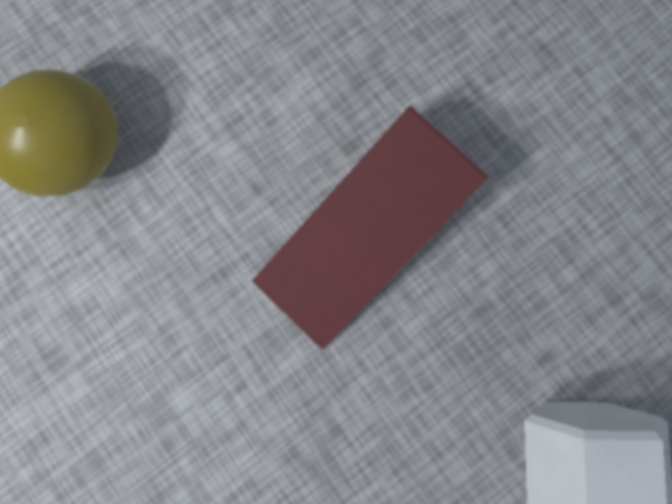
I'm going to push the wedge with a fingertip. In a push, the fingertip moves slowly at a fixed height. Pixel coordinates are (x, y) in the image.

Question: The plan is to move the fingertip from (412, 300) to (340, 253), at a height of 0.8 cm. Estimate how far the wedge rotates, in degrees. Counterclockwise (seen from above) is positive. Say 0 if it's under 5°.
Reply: -32
